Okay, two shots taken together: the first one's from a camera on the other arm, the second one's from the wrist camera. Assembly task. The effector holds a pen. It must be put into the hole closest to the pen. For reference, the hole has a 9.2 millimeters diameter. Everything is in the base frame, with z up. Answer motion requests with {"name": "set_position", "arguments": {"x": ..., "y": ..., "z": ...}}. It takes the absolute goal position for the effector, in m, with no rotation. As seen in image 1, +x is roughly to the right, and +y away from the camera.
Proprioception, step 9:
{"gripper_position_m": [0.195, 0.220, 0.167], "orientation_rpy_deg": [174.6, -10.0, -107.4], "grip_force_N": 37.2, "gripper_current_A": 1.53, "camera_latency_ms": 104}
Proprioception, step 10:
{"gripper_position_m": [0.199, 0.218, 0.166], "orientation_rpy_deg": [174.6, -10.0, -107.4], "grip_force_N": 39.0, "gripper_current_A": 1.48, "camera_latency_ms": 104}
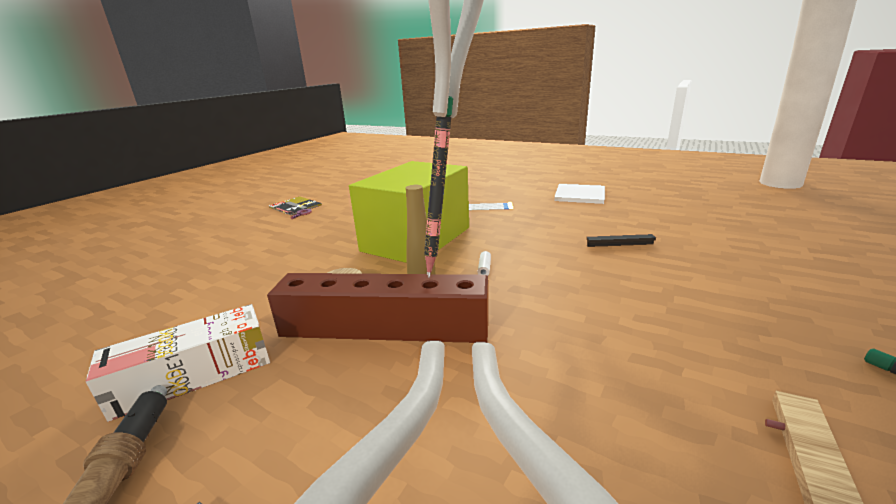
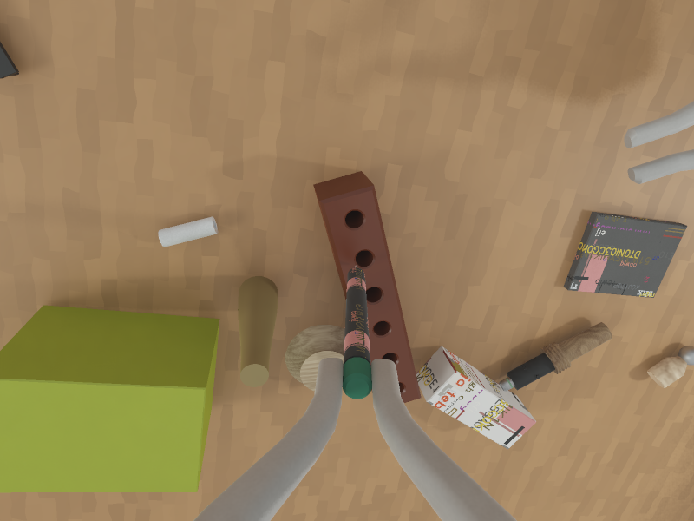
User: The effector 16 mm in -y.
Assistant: {"name": "set_position", "arguments": {"x": 0.199, "y": 0.202, "z": 0.166}}

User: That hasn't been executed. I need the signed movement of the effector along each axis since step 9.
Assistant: [0.004, -0.002, -0.001]
